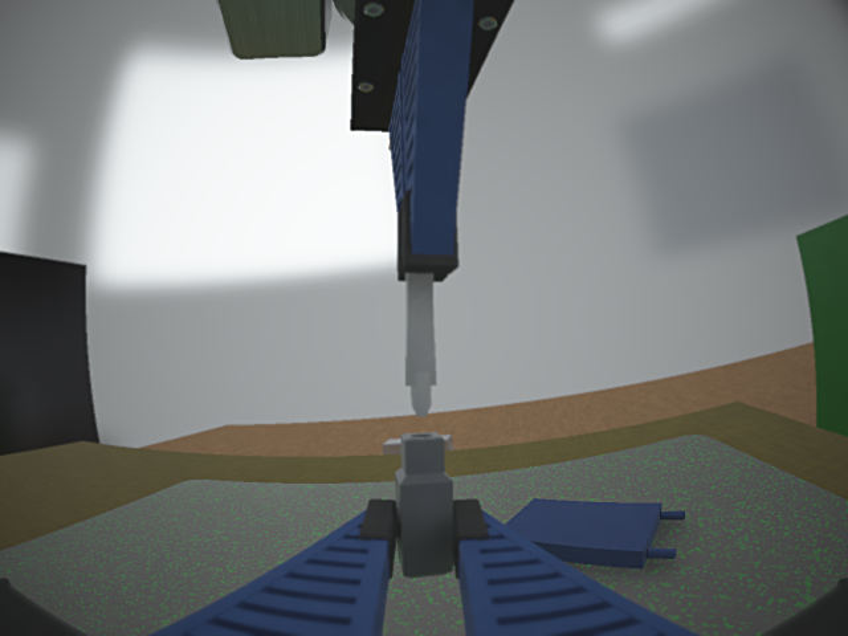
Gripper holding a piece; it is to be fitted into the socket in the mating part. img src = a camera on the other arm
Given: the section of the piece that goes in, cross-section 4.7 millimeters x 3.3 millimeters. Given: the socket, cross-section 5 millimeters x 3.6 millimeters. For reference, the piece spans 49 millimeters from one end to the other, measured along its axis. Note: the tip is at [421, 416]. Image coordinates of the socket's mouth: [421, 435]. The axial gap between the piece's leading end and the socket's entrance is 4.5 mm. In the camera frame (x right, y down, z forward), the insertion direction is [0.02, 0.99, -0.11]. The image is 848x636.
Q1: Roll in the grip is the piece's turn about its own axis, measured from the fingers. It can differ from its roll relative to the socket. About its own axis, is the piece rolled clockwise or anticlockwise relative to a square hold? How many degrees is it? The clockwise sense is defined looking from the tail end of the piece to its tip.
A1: Hard to tell from this view: probably between 22 deg clockwise and 9 deg anticlockwise. I'd look again from closer, or from another side.
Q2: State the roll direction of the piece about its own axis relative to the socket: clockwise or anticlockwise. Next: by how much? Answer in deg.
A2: Unclear from this view: probably between 19 deg clockwise and 12 deg anticlockwise. A closer look or another angle would help.
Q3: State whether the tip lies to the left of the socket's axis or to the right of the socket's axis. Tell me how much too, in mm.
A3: right, 0.1 mm
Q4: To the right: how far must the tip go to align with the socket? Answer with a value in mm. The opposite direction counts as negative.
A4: -0.1
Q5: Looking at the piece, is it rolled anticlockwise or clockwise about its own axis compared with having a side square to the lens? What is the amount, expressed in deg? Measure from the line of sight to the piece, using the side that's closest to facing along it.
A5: Hard to tell from this view: probably between 6 deg anticlockwise and 36 deg anticlockwise. A closer look or another angle would help.
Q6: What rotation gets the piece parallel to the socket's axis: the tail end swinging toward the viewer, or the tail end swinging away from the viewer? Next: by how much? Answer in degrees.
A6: away, 1 deg
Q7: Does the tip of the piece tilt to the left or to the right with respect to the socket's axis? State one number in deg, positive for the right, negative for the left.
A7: 0
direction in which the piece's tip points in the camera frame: [0.02, 0.99, -0.10]
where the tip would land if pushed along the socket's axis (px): [422, 435]
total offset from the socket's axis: 0.1 mm
